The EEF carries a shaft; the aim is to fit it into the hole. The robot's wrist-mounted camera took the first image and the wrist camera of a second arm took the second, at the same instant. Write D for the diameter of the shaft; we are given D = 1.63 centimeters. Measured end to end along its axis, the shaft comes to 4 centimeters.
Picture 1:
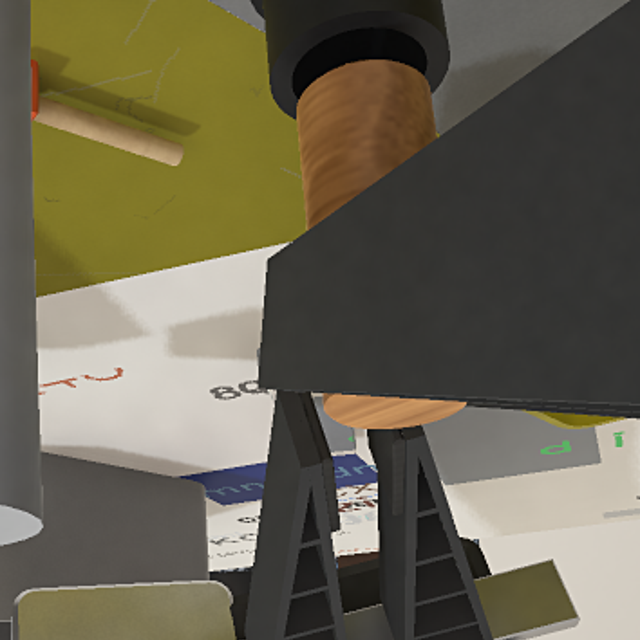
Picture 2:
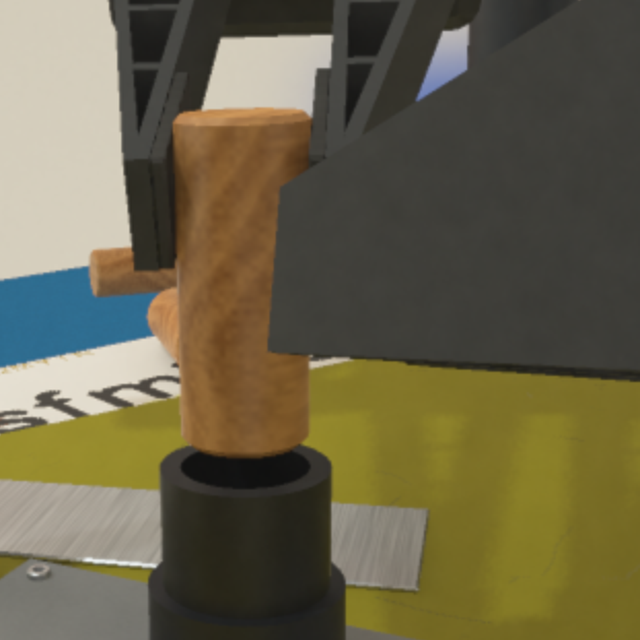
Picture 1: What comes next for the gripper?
It's lined up and straight, so guide it straight in.
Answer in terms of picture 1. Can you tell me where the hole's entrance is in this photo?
[358, 75]
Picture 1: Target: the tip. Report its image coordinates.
[362, 99]
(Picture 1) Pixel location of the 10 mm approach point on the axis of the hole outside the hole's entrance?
[366, 144]
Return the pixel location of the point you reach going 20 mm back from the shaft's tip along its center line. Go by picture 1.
[379, 243]
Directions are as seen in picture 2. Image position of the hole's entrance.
[245, 465]
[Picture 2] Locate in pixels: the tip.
[245, 438]
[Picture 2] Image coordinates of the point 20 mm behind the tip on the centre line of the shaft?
[243, 283]
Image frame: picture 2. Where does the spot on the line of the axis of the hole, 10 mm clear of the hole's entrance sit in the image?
[244, 390]
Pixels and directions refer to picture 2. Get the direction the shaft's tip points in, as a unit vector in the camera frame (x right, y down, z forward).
[0.03, 0.95, 0.30]
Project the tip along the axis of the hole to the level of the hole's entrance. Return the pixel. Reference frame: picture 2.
[245, 465]
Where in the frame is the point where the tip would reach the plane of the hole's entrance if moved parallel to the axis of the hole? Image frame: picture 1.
[359, 74]
